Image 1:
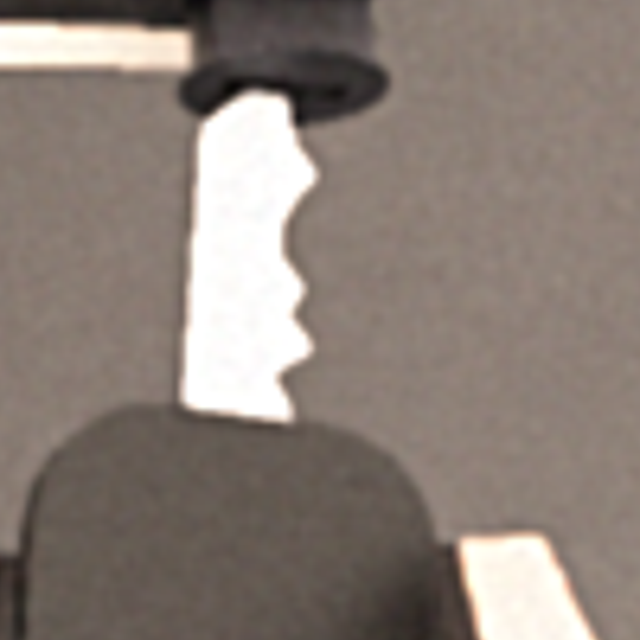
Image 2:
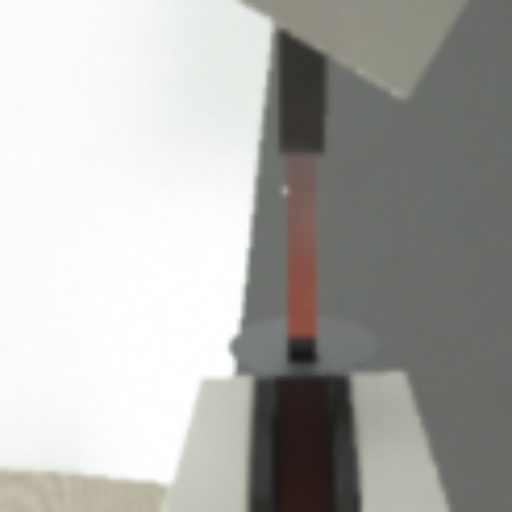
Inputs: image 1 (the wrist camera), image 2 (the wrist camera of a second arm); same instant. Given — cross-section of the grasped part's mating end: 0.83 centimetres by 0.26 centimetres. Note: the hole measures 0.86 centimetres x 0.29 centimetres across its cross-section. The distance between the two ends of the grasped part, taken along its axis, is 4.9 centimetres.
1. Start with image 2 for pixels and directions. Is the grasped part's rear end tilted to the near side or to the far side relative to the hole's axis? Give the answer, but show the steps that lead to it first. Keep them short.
If it were straight, the grasped part would be seen about 66° from end-on
It's seen about 60° from end-on
Its rear end leans 66 - 60 = 6° to the near side, so its tip points to the far side
Final answer: near side

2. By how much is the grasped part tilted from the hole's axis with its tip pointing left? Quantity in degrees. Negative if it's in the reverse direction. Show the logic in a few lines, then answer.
Tip at [300, 342]
20 mm back along its center line: [300, 142]
If it were straight, that would be at [295, 134]
The difference has a component of 4.6 px right
At about 11.51 px/mm, that's 4.6 / 11.51 = 0.4 mm
Its rear end leans asin(0.4 / 20) = 1° that way, so its tip points left
Final answer: 1

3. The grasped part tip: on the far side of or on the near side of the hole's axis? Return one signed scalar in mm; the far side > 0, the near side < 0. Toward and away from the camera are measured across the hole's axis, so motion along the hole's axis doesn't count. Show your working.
Image 2: tip at [300, 342], hole at [301, 345]
Image 1: tip at [261, 101], hole at [283, 89]
Let g be the gap along the axis, d the offset away from image 2's camera, and s the offset to the right in image 2
s ≈ -0.1 mm
In image 2 it looks 0.3 mm out along the axis: 0.92 g + 0.4 d = 0.3
In image 1 it looks -1.5 mm across the axis (right is positive): 0.94 d - 0.33 s = -1.5
Solving: g = 1.0 mm, d = -1.6 mm
Final answer: -1.6

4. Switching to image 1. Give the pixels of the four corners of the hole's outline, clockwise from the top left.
[227, 76], [351, 85], [337, 101], [215, 92]

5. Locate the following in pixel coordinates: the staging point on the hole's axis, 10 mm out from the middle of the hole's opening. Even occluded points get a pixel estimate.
[291, 233]

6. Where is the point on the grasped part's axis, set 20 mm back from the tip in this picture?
[243, 394]

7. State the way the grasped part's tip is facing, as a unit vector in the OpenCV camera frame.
[0.06, -0.98, 0.17]

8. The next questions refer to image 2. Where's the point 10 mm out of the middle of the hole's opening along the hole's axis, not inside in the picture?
[299, 246]

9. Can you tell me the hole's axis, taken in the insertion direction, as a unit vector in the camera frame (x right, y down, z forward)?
[0.00, 0.90, 0.43]

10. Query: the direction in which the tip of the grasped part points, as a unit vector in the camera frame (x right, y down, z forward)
[-0.02, 0.85, 0.53]

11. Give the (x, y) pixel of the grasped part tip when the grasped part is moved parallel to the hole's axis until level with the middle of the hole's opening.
[300, 352]

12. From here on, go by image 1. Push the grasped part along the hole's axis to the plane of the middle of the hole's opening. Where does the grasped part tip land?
[260, 86]

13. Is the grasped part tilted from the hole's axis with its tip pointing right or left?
right

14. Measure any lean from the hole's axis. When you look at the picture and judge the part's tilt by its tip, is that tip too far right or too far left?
The tip is too far right.
